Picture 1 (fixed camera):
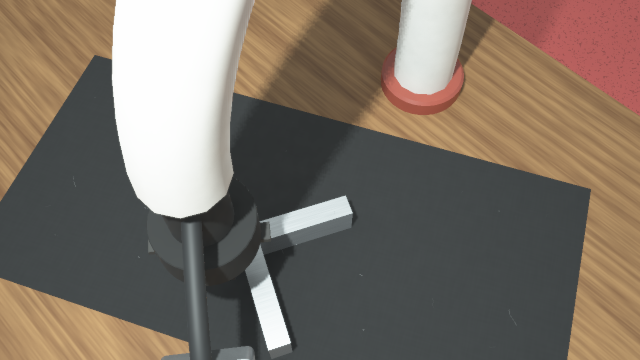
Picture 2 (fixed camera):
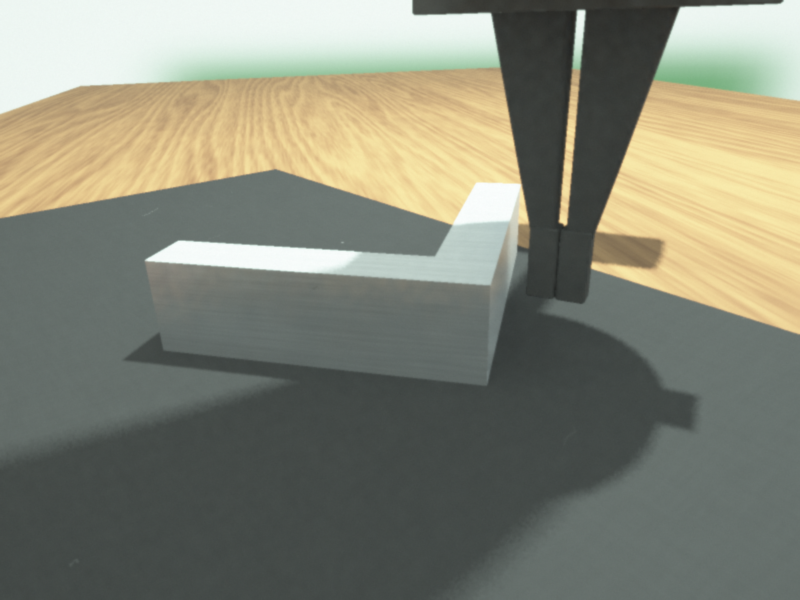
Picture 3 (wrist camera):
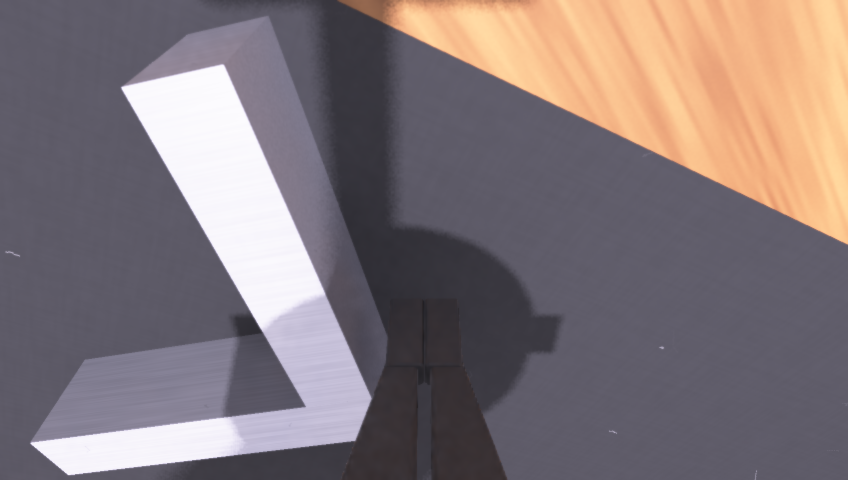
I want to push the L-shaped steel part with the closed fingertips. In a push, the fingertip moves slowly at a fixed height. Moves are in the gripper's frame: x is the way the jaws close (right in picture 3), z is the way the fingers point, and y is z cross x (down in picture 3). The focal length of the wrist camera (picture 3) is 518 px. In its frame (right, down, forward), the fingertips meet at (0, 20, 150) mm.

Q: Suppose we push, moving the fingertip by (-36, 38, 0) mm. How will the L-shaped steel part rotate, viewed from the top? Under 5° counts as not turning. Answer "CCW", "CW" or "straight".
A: CW

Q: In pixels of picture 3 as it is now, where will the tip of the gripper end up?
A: (317, 388)

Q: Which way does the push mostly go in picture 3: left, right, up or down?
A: left

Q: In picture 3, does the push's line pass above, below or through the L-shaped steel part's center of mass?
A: Below it
